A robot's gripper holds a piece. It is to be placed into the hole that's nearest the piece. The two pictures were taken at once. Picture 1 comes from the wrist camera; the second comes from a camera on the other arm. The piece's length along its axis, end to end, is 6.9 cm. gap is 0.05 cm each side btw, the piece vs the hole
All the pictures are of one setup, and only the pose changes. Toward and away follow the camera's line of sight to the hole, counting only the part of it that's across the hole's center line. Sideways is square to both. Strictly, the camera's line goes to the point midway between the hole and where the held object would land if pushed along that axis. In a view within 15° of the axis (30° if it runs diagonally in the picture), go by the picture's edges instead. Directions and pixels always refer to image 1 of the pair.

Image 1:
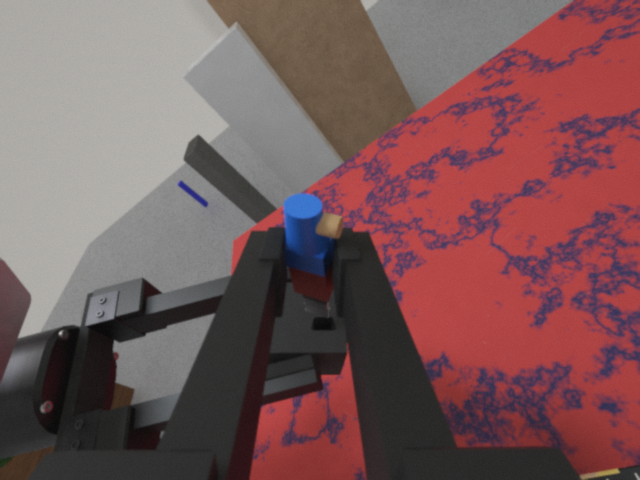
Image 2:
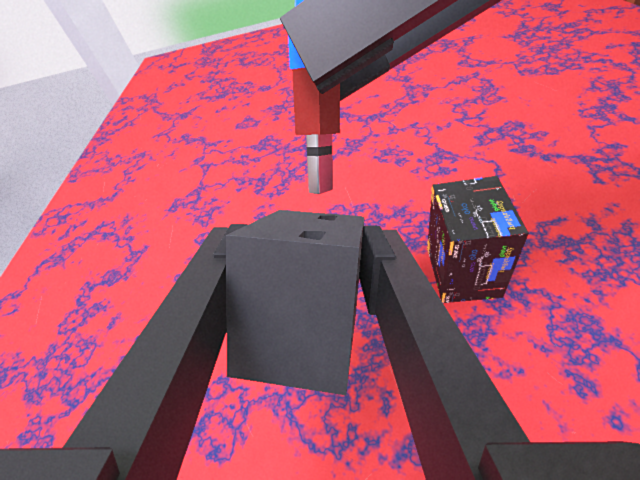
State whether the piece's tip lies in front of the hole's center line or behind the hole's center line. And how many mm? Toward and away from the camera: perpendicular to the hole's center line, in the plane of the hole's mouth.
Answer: 3 mm behind

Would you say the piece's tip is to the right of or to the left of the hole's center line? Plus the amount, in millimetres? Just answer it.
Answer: 3 mm left

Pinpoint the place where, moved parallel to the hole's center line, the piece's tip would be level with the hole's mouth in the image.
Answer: (318, 317)

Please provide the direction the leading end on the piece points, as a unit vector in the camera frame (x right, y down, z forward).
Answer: [0.07, 0.62, 0.78]

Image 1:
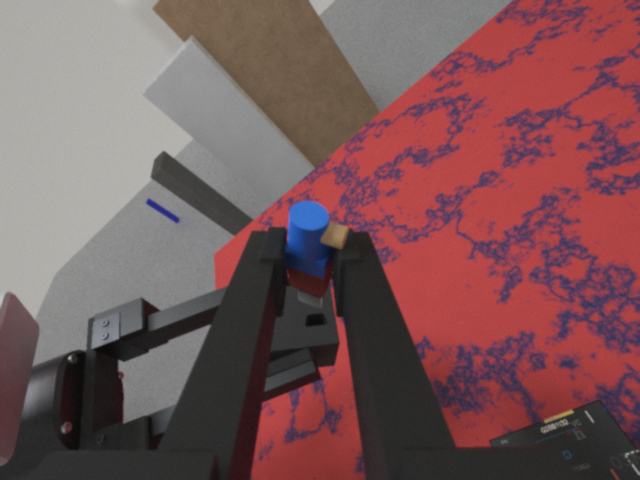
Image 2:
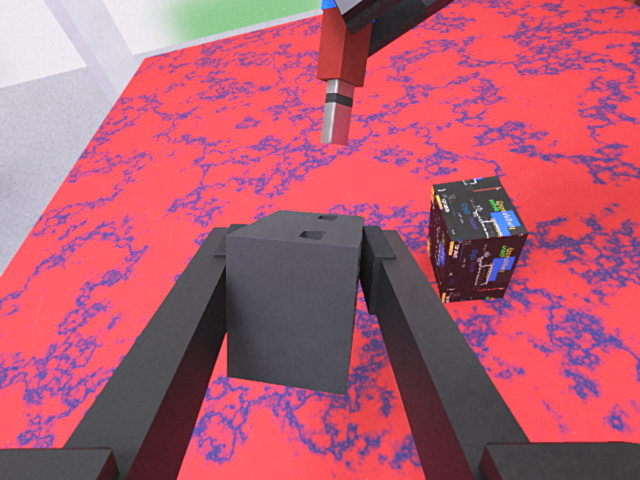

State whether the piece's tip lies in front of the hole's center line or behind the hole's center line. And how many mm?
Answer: 1 mm in front

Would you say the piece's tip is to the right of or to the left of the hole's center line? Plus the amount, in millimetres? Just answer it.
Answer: 2 mm left

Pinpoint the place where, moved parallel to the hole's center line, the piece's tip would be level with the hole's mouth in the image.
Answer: (311, 321)

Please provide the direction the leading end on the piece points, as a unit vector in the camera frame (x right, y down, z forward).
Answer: [-0.01, 0.52, 0.86]

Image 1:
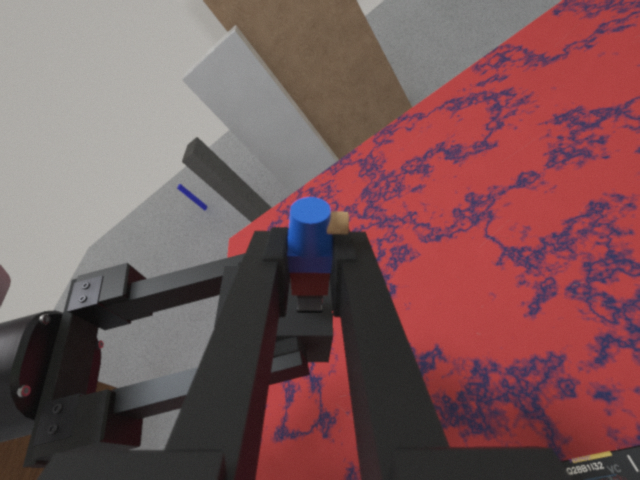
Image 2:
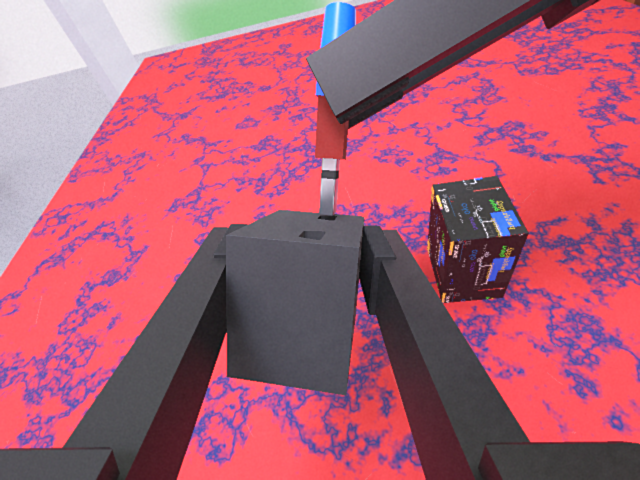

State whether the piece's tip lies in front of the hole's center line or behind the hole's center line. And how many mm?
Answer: 0 mm

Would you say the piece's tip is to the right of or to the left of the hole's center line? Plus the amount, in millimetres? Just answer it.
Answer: 0 mm

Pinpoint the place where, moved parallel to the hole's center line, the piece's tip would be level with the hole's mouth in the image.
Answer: (309, 306)

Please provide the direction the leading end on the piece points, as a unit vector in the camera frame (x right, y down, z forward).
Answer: [-0.03, 0.57, 0.82]

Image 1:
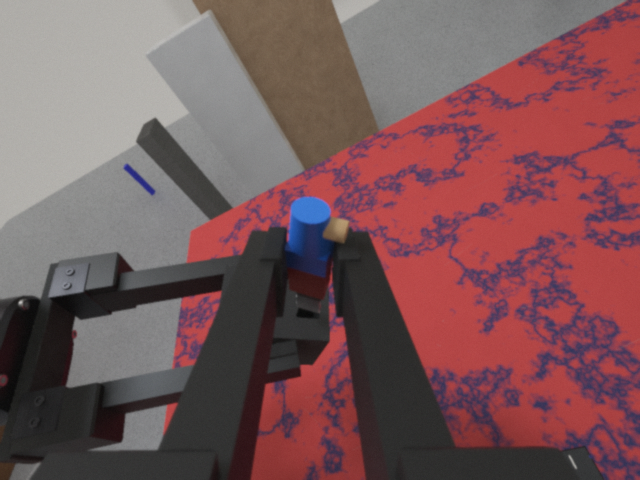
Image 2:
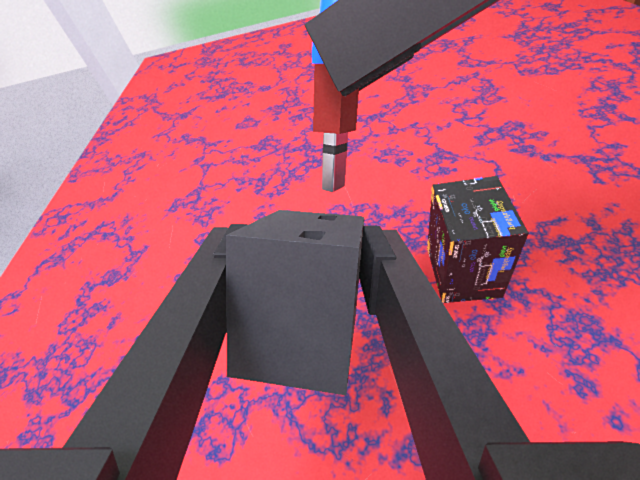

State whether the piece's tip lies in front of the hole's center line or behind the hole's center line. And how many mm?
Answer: 2 mm in front

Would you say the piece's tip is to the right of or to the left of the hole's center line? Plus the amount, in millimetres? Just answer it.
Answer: 1 mm left

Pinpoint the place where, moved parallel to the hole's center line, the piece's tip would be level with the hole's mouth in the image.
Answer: (305, 314)

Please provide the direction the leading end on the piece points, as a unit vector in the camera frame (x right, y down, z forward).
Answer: [-0.03, 0.57, 0.82]
